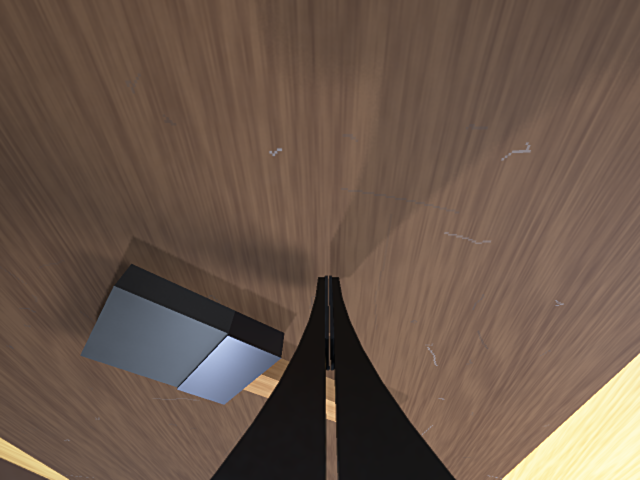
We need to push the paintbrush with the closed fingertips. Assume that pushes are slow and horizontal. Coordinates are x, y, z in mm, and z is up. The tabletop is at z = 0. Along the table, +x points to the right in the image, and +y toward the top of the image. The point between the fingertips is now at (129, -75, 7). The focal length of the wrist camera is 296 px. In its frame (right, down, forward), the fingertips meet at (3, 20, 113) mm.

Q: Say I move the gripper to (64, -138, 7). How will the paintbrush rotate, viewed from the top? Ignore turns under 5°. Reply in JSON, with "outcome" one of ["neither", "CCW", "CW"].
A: {"outcome": "CCW"}

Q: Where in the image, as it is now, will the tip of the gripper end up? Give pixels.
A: (199, 376)

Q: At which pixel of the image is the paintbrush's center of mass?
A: (242, 366)

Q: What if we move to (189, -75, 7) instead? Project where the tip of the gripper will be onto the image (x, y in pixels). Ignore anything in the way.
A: (486, 293)

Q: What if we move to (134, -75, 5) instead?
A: (343, 286)

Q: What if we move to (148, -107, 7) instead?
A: (370, 341)

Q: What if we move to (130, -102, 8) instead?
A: (330, 336)
